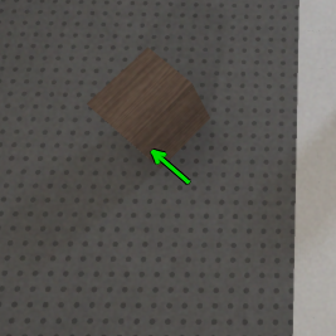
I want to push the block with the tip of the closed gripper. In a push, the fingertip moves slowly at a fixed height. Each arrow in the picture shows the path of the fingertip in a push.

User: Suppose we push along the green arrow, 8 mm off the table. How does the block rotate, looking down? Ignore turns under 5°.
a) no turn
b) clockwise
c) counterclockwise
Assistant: b
